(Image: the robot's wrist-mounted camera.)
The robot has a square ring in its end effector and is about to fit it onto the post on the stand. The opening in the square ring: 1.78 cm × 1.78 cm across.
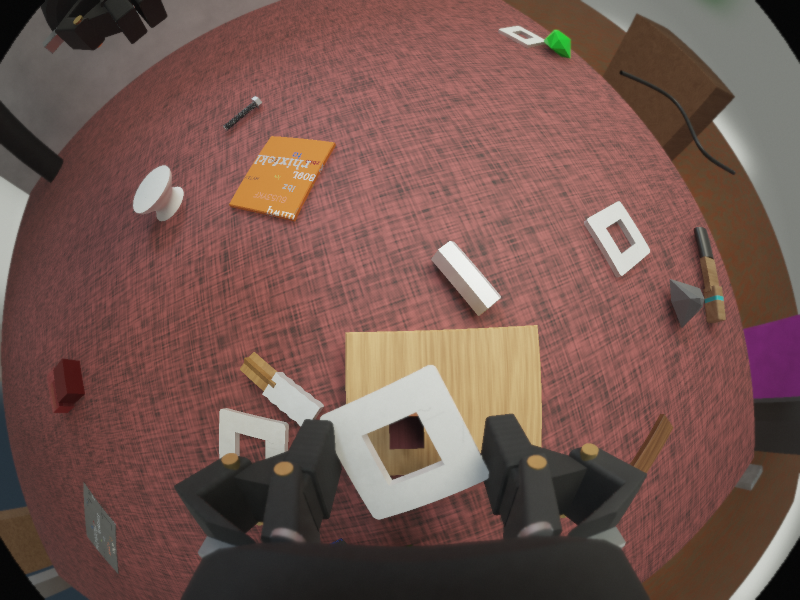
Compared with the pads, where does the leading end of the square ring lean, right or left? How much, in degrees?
right, 8°

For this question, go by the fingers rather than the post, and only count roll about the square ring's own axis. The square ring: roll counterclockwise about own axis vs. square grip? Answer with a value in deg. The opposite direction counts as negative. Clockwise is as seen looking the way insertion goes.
25

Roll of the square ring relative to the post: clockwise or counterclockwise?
counterclockwise

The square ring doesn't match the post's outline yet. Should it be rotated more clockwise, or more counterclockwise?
It should be rotated more clockwise.

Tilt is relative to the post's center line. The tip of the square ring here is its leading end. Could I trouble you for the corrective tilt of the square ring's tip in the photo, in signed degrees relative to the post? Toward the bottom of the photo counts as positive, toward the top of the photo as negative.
+3°

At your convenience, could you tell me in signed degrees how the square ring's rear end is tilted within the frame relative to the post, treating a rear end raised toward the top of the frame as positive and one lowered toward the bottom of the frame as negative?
-3°

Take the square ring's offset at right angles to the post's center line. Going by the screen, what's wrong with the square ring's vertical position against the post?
It's low

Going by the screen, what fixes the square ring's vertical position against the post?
Bring it higher

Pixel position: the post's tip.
[406, 432]

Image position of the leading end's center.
[404, 446]

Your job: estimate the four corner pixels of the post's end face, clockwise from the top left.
[388, 416], [423, 415], [424, 448], [389, 449]

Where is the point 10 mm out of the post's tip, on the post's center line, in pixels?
[406, 440]

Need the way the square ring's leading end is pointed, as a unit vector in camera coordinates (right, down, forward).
[0.16, 0.17, 0.97]

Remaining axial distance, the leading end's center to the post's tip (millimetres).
Unclear when looking along the axis: roughly 2 to 13 mm. A side view would settle it.

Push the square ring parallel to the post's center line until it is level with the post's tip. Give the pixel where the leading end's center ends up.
[404, 442]

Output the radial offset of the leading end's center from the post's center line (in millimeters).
3.3 mm
